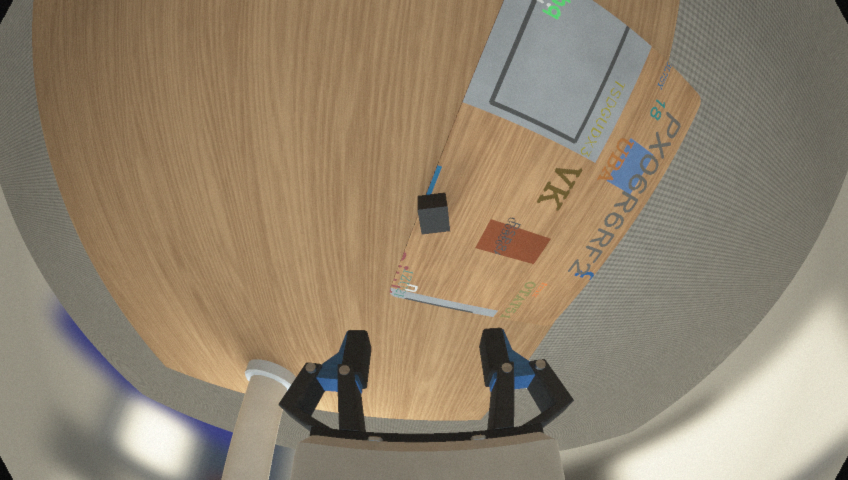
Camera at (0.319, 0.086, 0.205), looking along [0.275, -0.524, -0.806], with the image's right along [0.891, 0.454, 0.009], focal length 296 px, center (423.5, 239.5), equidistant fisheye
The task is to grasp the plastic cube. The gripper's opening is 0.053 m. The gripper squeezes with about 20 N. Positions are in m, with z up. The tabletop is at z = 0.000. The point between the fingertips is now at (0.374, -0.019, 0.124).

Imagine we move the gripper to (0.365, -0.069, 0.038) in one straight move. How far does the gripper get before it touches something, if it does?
All the way

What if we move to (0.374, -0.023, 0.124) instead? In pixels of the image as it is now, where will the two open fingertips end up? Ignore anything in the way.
(367, 343) and (476, 342)

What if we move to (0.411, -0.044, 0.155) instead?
(416, 427) and (515, 421)

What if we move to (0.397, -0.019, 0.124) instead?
(413, 352) and (516, 347)

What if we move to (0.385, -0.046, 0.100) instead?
(376, 333) and (464, 332)

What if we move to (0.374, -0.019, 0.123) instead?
(370, 337) and (480, 336)

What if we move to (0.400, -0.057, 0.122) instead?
(390, 379) and (478, 377)

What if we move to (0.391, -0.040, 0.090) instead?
(390, 318) and (475, 317)

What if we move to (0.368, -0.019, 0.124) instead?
(357, 335) and (469, 335)
